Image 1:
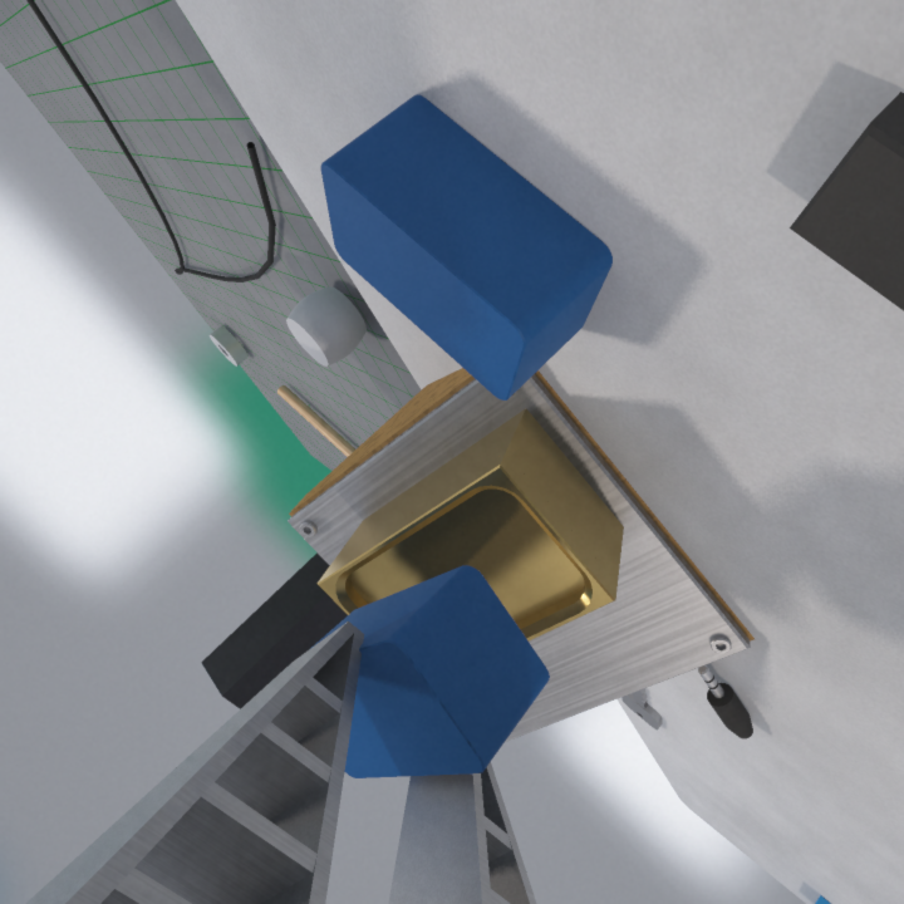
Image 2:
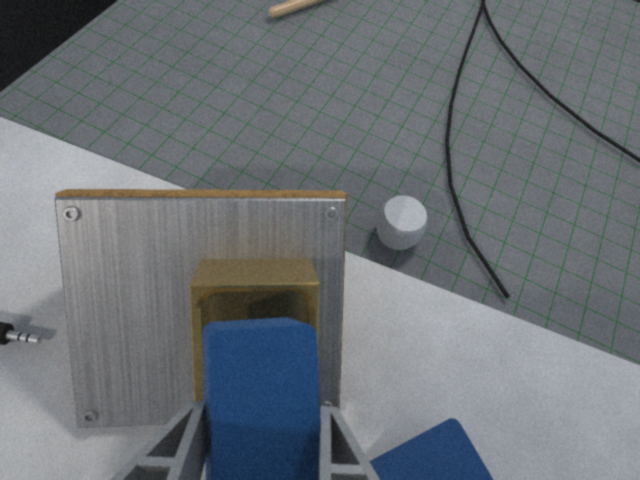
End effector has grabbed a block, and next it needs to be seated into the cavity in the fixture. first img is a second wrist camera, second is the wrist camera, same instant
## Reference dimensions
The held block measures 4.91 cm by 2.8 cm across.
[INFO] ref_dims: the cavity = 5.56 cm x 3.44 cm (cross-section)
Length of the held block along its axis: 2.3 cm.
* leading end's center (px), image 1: (440, 642)
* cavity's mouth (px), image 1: (455, 592)
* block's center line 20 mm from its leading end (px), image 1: (379, 707)
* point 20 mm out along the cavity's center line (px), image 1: (430, 651)
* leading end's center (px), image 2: (252, 403)
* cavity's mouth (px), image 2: (256, 373)
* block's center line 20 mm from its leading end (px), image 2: (264, 421)
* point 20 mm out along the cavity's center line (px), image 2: (255, 407)
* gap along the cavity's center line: 16.5 mm
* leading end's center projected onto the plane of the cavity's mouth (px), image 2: (252, 376)
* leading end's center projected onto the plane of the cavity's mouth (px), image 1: (461, 594)
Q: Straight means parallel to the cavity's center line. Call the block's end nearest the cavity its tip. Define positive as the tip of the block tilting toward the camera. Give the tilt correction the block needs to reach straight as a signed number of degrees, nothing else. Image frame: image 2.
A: 17
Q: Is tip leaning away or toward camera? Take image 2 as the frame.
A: away
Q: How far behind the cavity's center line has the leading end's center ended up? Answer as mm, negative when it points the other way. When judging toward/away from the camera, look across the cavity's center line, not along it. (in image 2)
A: 0.8
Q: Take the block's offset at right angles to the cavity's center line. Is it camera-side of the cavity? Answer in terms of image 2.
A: No.
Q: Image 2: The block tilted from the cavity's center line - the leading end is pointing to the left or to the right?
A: left
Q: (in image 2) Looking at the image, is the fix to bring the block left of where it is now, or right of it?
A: The fix is to bring it right.
